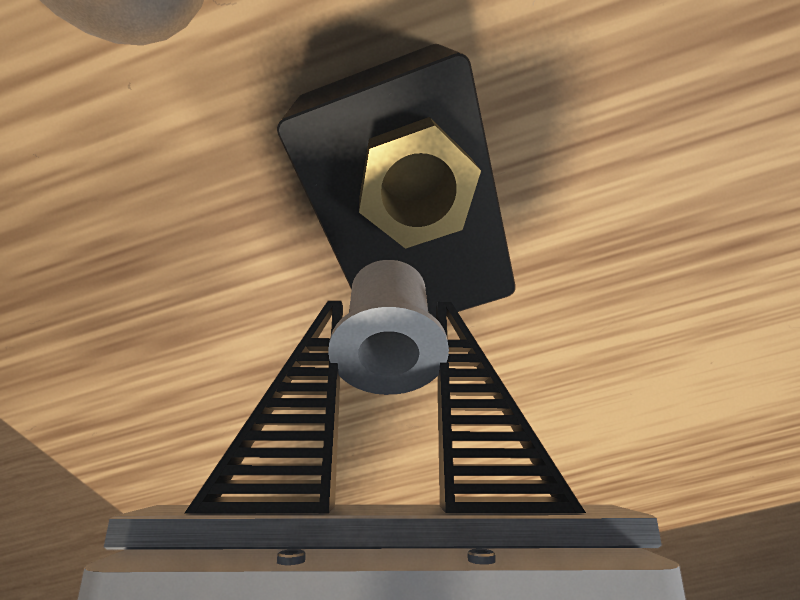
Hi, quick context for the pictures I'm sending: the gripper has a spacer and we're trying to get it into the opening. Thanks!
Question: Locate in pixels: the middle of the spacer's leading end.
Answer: (388, 291)
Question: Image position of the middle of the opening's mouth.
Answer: (418, 191)
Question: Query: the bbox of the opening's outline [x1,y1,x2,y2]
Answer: [381, 153, 456, 227]
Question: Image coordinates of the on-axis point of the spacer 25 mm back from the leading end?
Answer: (388, 351)
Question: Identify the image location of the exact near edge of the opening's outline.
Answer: (413, 153)
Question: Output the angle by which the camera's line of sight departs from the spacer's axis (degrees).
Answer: 35°
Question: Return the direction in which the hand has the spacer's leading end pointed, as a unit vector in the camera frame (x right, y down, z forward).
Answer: [-0.02, -0.59, 0.80]
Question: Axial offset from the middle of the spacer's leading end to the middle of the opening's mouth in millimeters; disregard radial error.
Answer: 16 mm
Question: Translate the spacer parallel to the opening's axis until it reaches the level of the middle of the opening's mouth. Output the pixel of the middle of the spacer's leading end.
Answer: (386, 264)
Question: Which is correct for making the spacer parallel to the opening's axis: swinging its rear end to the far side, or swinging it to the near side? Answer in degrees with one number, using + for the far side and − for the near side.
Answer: -2
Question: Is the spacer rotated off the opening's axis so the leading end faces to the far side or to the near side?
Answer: Near side
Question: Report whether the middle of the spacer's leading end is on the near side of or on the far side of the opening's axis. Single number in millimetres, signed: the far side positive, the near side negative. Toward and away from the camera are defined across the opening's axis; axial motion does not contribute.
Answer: 22
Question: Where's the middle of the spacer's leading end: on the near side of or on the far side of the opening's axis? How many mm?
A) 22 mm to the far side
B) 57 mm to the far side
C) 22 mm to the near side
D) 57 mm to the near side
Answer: A
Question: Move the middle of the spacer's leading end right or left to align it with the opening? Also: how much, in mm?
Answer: Right, 14 mm
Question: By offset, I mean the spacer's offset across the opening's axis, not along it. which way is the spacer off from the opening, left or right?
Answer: left
